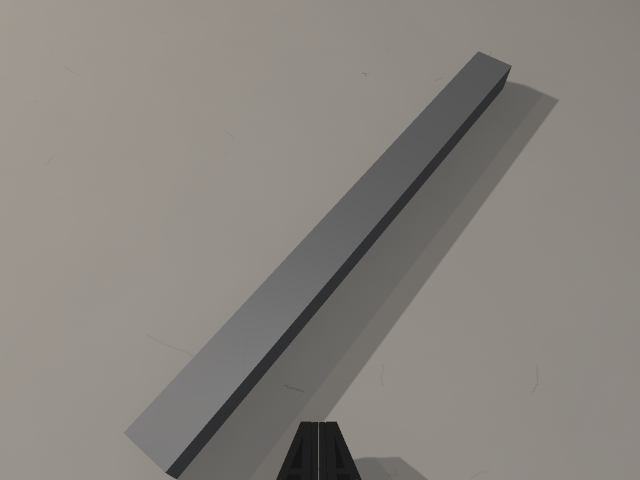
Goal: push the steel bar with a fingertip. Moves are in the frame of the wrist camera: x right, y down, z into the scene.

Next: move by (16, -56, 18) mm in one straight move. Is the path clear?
Yes

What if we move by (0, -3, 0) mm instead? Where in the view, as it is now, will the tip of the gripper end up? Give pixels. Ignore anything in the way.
(318, 431)
